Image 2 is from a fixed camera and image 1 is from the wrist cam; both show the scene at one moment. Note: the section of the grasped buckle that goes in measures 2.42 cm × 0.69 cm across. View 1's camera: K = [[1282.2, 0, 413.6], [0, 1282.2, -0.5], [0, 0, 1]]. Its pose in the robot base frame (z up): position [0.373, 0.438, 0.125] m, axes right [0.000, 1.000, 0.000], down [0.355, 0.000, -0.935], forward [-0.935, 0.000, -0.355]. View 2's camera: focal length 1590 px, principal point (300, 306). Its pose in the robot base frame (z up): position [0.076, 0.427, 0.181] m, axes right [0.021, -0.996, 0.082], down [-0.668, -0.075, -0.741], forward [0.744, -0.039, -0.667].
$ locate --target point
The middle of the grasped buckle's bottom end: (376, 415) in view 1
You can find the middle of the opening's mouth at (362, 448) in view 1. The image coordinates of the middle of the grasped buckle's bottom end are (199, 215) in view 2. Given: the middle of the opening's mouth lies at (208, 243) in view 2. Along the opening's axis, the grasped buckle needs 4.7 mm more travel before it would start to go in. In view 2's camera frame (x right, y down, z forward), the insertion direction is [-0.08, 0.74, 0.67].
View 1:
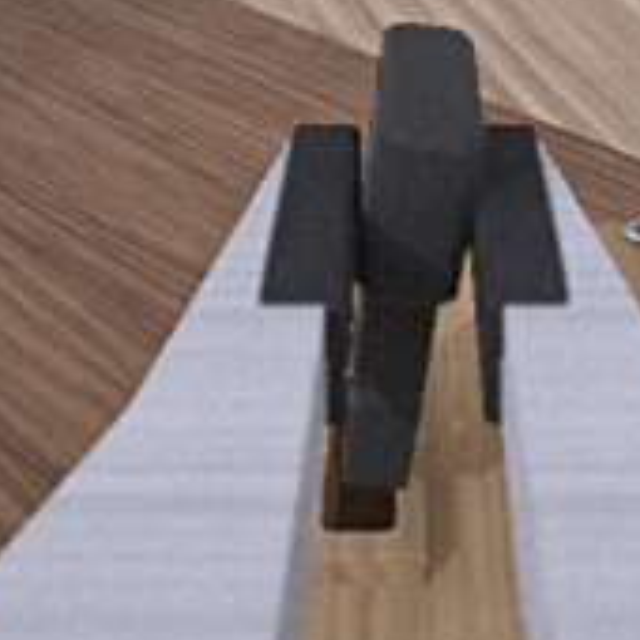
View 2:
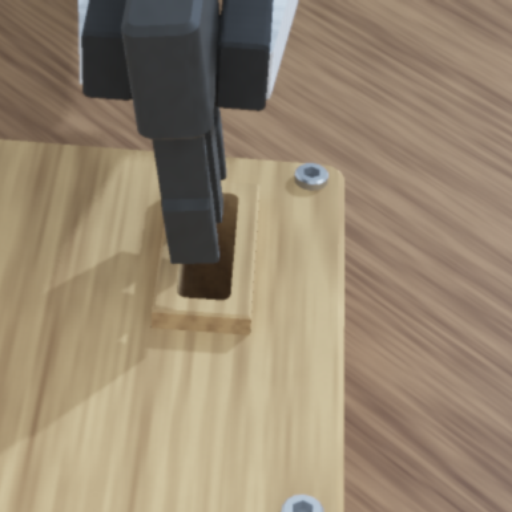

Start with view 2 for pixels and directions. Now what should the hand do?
Tilt the grasped buckle's back end 8° right, pivoting on its bottom. Move the grasped buckle 1.6 mm right and 0.6 mm towards the camera. Then slide it straight in.

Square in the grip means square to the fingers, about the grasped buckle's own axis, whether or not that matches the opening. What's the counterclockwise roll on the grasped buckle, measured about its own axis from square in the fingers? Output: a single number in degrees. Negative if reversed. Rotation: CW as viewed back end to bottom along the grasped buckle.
0
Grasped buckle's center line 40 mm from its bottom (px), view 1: (430, 83)
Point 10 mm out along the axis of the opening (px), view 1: (361, 372)
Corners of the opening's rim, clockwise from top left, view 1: (333, 376), (399, 376), (396, 532), (319, 532)
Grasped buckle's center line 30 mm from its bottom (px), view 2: (176, 42)
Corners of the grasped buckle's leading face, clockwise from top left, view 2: (181, 172), (227, 170), (218, 262), (170, 264)
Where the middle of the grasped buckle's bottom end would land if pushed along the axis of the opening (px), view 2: (198, 240)
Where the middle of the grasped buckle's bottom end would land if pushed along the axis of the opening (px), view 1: (376, 451)
